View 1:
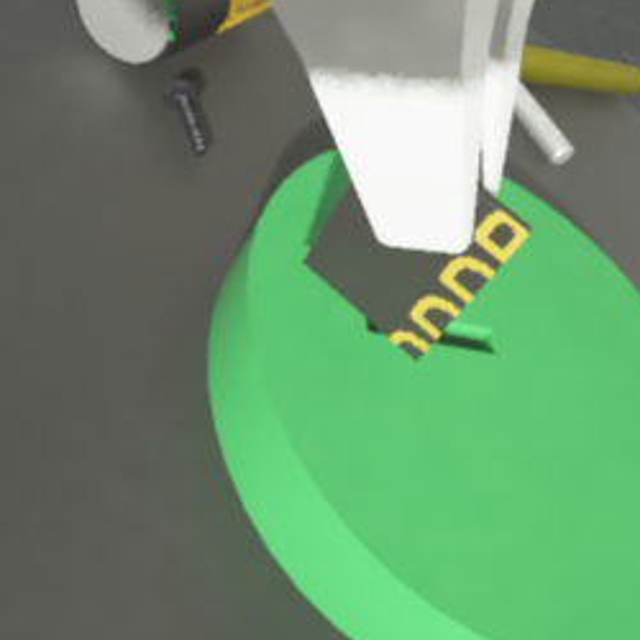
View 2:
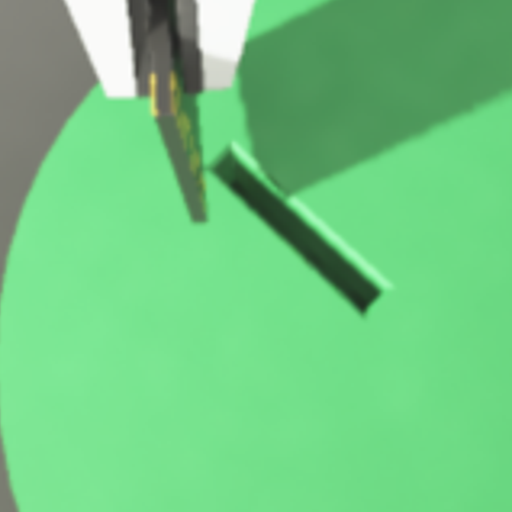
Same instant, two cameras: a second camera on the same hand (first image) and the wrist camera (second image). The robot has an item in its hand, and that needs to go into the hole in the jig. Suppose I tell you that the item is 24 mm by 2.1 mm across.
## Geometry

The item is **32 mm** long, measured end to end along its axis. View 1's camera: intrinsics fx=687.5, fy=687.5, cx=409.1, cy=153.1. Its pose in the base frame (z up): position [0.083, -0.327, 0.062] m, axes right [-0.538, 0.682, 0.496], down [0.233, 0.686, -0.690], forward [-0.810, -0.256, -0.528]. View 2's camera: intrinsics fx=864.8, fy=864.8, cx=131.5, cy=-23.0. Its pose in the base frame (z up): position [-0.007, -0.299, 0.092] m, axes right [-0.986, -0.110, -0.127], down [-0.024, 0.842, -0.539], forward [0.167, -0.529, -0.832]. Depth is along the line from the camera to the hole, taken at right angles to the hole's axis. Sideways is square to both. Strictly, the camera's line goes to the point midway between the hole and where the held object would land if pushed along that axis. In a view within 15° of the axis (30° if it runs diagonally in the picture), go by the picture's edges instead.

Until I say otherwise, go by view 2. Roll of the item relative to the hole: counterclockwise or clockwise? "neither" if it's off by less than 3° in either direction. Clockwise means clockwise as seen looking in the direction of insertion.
clockwise
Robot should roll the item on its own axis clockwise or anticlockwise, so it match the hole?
anticlockwise
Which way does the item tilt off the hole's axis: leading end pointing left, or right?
right
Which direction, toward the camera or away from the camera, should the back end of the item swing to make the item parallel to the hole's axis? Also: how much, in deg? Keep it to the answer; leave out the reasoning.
toward, 1.6°
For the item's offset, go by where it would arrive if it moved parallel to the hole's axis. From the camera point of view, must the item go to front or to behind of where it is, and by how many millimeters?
To front, 11.1 mm
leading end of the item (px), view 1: (361, 308)
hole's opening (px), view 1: (434, 330)
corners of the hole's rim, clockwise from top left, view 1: (366, 307), (490, 331), (496, 352), (369, 329)
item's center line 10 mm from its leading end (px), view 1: (388, 271)
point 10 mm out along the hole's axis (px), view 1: (464, 297)
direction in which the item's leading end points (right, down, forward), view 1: [-0.45, 0.69, 0.56]
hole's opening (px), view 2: (294, 224)
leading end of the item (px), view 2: (193, 136)
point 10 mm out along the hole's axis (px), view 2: (297, 199)
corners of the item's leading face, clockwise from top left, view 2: (180, 59), (194, 57), (208, 223), (192, 224)
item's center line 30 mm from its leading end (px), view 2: (160, 20)
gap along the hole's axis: 3.9 mm
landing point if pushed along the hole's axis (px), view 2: (195, 147)
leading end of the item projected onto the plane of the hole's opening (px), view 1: (350, 322)
